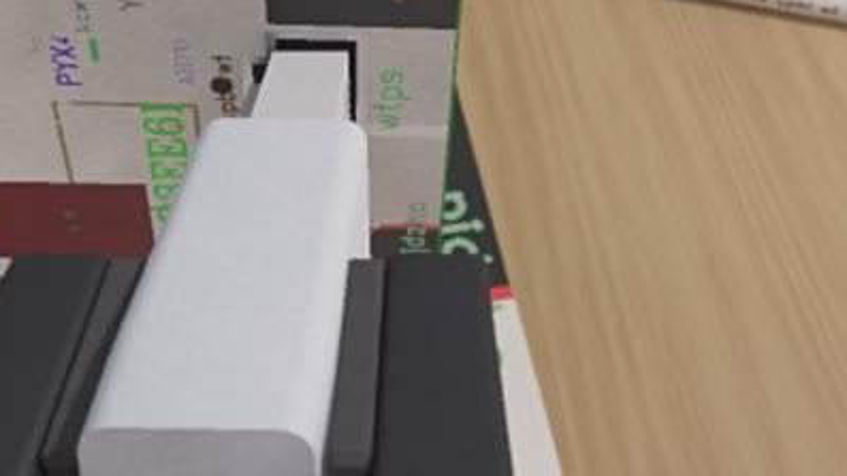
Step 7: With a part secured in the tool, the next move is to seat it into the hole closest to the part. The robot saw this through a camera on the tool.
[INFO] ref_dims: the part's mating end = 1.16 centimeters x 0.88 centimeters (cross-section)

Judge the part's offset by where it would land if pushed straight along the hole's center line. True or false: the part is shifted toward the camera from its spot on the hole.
False
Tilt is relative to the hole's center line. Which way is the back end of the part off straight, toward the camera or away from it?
Toward the camera, by 18°.
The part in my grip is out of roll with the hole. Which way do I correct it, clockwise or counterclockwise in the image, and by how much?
Clockwise, by 3°.
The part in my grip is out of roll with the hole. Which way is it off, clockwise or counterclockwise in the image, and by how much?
Counterclockwise, by 3°.
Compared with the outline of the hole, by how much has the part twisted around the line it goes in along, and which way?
Anticlockwise, 3°.
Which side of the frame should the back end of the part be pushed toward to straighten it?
Right
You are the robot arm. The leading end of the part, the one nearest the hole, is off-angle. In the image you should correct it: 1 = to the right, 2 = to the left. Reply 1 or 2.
2
